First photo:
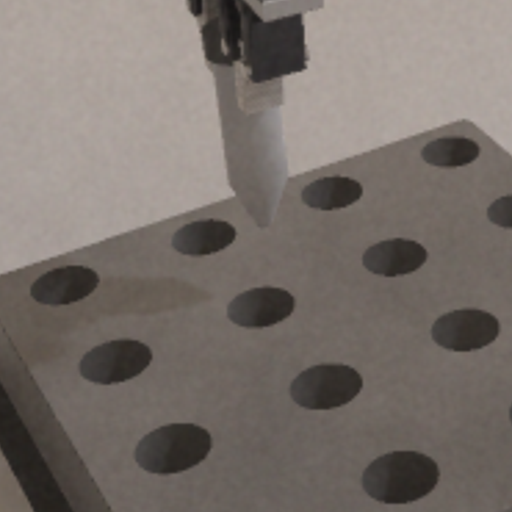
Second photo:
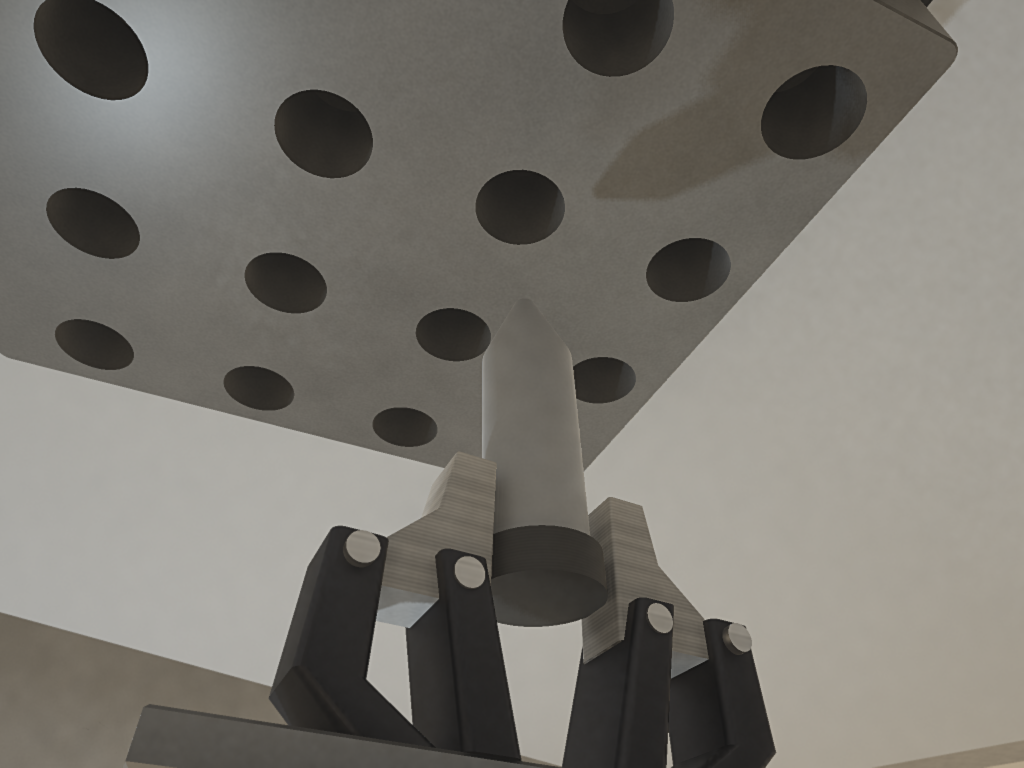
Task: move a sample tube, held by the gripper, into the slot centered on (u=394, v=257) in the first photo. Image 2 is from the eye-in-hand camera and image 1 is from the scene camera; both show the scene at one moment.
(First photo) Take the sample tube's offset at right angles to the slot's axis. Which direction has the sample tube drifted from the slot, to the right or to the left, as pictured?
It has drifted to the left.
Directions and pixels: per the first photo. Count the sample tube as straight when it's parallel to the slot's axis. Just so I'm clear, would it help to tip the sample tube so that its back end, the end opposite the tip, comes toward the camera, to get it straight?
Yes
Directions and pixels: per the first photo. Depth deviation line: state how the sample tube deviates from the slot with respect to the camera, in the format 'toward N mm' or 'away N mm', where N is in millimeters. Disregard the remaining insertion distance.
toward 12.1 mm
